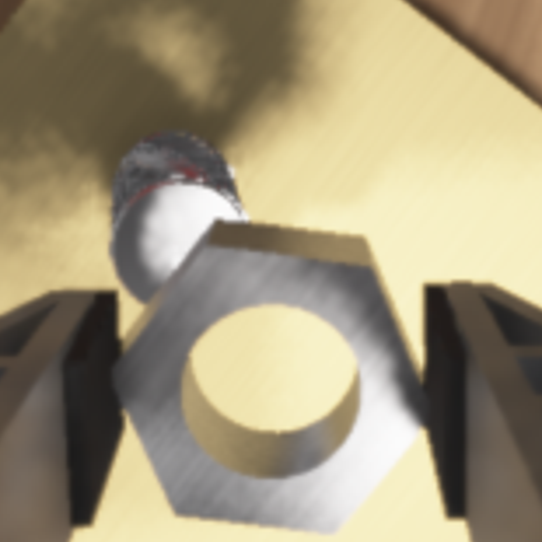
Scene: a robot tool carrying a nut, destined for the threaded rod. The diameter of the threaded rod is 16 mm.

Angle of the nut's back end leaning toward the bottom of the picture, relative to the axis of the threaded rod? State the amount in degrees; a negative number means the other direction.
-1
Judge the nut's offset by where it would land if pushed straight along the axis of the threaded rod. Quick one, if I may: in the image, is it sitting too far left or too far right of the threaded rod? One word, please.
right
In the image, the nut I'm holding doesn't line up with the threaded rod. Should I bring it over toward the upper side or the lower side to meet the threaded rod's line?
upper
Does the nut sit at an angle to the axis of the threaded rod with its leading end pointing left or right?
Right
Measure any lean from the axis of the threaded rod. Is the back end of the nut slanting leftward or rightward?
It slants leftward.
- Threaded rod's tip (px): [180, 249]
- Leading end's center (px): [274, 351]
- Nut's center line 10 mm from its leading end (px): [272, 382]
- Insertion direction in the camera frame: [-0.12, -0.23, 0.97]
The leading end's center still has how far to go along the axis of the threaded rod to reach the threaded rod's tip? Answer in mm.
Hard to tell when looking along the axis: probably 15 to 34 mm. A look from the side would settle it.
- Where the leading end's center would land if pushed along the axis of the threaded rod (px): [259, 299]
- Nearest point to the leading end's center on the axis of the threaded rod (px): [185, 296]
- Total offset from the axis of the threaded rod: 10.4 mm
